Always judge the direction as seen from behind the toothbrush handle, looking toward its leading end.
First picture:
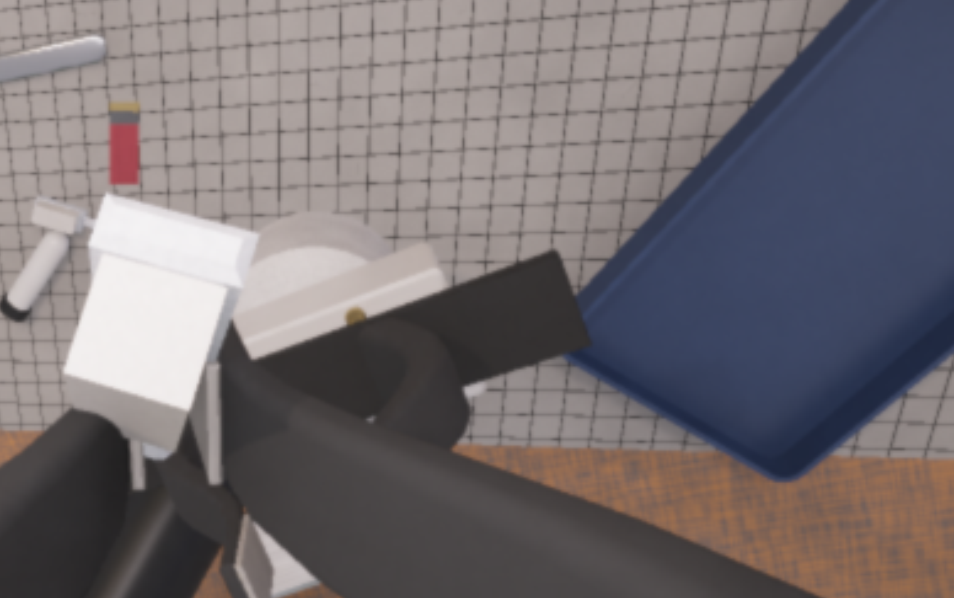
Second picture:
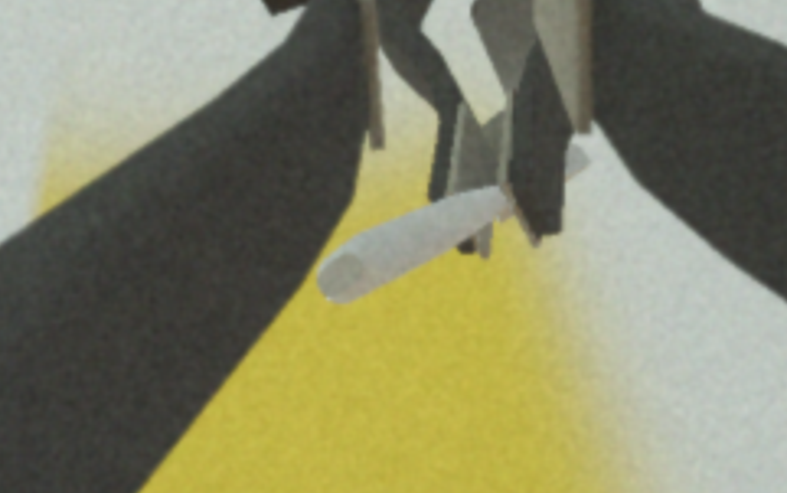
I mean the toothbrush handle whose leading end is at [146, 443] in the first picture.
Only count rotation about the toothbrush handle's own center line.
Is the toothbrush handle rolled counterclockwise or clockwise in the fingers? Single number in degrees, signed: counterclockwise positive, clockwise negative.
-22
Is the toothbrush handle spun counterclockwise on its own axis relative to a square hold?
No
